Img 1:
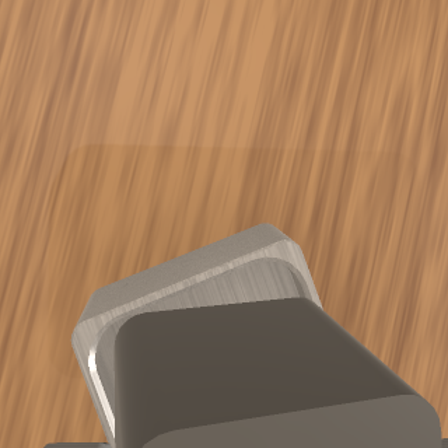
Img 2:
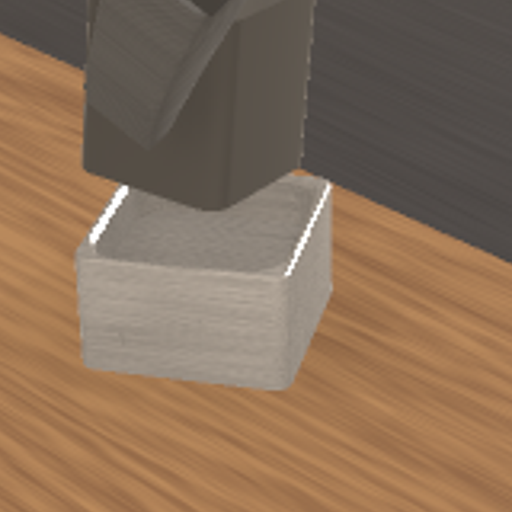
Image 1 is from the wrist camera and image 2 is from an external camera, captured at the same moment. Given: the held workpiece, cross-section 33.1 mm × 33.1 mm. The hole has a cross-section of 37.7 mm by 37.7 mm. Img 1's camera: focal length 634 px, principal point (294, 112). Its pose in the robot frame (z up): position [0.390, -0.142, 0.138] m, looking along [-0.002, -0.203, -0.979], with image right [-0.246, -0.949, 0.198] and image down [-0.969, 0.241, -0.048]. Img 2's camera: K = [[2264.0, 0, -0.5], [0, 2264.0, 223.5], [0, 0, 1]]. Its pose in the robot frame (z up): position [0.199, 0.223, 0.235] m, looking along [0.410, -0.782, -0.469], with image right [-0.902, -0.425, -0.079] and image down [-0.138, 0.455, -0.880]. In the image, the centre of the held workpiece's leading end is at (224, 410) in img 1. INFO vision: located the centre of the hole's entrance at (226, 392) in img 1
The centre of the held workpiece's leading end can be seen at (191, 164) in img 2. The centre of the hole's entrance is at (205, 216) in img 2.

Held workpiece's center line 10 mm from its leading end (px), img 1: (238, 442)
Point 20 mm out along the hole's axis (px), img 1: (239, 446)
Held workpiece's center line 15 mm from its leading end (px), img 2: (196, 92)
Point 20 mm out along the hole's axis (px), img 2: (201, 124)
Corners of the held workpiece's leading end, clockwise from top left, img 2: (72, 167), (170, 118), (309, 161), (215, 215)
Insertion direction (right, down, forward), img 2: [0.08, 0.88, 0.47]
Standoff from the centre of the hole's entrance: 11.6 mm
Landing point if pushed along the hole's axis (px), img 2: (194, 217)
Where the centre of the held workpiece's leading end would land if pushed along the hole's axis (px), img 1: (218, 382)
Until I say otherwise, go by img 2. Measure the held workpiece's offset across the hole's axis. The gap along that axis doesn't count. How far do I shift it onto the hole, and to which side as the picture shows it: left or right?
2.2 mm to the right
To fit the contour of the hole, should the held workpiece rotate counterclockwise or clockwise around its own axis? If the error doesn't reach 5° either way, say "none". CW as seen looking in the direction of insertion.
Counterclockwise
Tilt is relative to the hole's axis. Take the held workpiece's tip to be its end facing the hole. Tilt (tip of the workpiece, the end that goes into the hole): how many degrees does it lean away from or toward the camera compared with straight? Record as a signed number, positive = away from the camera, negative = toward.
-3°
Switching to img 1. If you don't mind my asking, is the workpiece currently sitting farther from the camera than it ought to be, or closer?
closer
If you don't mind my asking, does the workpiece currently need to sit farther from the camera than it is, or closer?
farther
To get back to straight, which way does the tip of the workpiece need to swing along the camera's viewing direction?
Away from the camera
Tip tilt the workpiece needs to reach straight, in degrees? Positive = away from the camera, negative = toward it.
+4°
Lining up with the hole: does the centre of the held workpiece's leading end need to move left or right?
Right
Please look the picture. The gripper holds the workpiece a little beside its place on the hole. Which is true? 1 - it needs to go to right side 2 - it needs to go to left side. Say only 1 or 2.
1
